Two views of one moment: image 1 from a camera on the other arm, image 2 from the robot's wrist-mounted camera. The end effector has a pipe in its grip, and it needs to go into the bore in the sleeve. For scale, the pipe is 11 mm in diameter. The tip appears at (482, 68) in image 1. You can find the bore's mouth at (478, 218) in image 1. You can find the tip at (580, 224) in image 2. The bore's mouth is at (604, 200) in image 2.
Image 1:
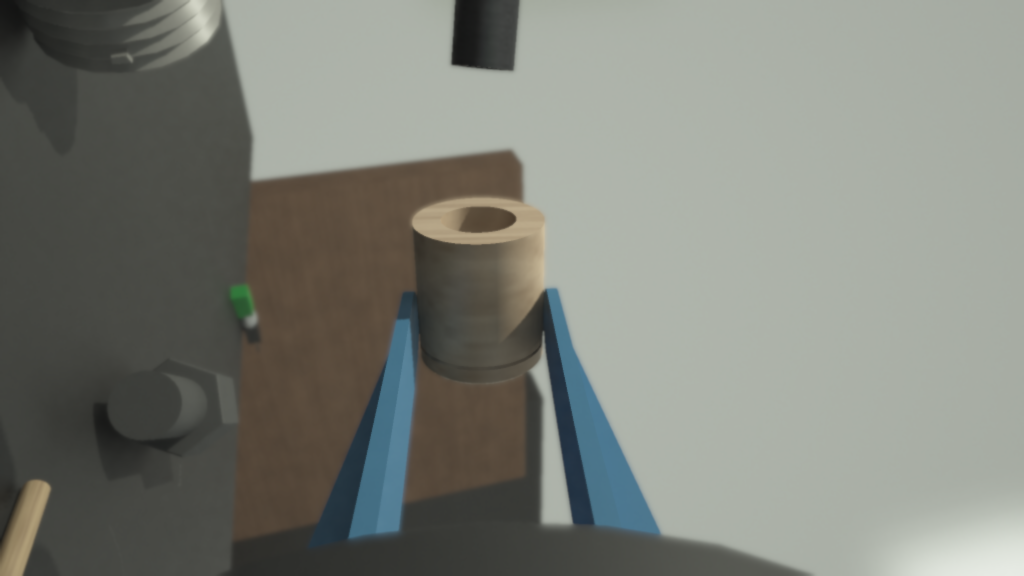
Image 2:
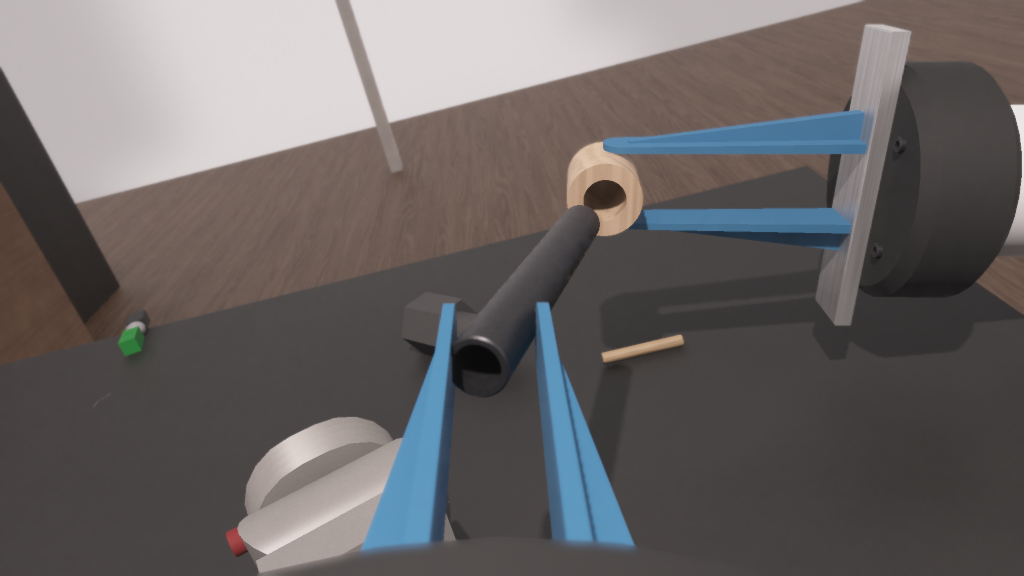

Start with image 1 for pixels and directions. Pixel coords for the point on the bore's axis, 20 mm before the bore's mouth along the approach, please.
(476, 104)

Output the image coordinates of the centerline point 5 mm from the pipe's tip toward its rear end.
(484, 37)

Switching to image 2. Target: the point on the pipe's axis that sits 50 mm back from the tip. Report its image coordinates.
(540, 280)

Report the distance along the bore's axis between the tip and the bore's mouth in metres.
0.025 m

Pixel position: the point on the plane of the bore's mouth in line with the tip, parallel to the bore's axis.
(579, 196)

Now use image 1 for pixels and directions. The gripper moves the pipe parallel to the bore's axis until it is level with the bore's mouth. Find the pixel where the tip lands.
(485, 204)

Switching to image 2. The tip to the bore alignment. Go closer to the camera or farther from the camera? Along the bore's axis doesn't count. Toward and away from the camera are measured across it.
Farther

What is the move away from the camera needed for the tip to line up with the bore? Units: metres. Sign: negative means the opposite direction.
0.002

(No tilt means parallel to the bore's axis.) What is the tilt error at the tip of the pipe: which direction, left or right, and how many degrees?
Right, 10°

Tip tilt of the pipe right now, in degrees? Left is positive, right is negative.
-10°

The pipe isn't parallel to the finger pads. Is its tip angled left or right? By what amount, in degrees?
Right, 17°

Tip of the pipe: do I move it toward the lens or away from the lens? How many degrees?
Toward the lens, 7°

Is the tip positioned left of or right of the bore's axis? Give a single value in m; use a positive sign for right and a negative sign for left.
-0.008

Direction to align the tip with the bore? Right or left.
Right
